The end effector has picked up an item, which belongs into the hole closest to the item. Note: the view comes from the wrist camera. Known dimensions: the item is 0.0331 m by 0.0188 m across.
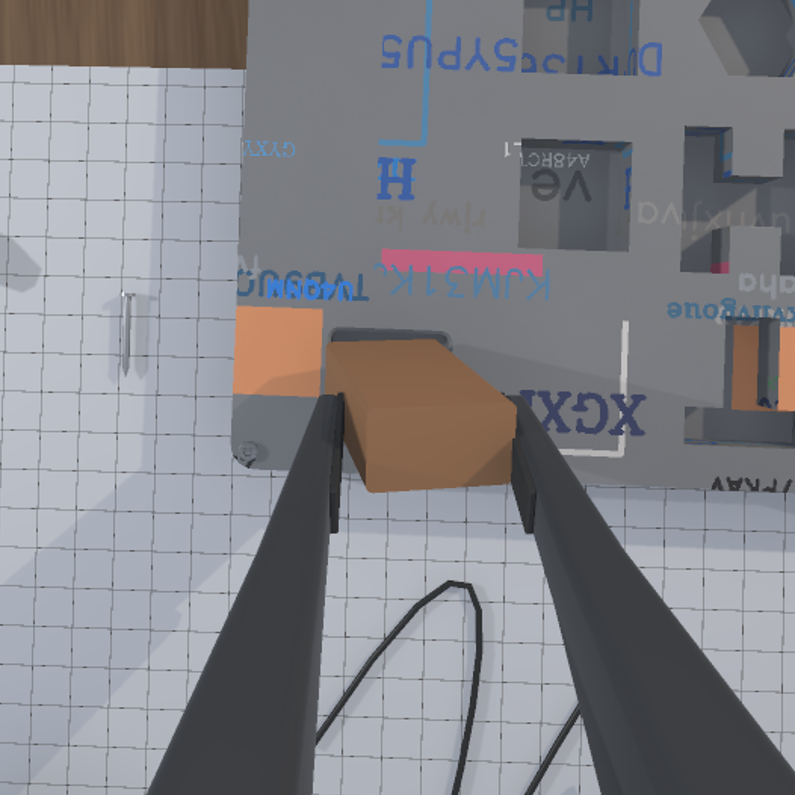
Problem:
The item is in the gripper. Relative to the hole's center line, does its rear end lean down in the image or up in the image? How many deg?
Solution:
down, 11.2°
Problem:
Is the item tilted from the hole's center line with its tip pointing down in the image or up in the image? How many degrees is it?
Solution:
up, 11.2°
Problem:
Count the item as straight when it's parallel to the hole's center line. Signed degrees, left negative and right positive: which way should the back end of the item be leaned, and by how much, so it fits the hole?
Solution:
-11.9°
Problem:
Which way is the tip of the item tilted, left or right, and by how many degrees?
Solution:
Left, 11.9 degrees
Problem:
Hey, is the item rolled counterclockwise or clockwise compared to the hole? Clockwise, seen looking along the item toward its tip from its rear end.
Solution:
counterclockwise
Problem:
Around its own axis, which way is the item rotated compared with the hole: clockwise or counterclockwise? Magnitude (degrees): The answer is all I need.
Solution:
counterclockwise, 2.3°
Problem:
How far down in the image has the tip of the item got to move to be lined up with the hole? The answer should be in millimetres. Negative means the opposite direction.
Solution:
-1.0
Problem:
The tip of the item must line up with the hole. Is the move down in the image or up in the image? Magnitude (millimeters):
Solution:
up, 1.0 mm
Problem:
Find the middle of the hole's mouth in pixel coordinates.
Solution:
[388, 367]
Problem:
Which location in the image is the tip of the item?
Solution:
[382, 372]
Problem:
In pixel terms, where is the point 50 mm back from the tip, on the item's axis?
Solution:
[428, 430]
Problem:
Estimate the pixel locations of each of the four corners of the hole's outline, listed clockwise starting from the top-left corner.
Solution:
[331, 330], [449, 334], [446, 404], [328, 400]
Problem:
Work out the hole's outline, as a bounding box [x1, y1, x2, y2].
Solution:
[328, 330, 449, 404]
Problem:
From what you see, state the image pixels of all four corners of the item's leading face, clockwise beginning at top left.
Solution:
[325, 342], [438, 338], [436, 401], [325, 405]
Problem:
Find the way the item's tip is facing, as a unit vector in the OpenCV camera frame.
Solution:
[-0.19, -0.18, 0.97]
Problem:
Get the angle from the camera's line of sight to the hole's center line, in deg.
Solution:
4.1°
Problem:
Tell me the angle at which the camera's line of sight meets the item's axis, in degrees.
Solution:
19.9°
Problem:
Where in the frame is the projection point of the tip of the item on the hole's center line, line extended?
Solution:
[389, 368]
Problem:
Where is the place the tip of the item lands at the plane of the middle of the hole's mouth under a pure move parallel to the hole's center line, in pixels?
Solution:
[381, 370]
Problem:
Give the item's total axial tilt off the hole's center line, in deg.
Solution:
16.4°
